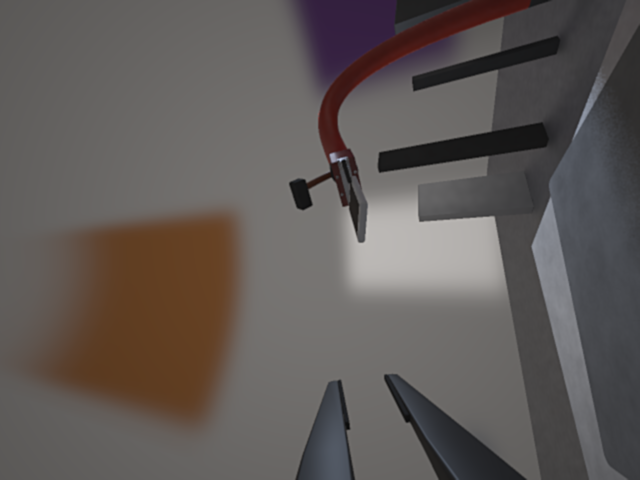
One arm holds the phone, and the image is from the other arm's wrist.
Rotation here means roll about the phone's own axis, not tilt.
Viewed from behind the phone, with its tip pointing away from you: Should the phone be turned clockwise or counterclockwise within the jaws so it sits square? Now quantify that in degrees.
15.1° clockwise
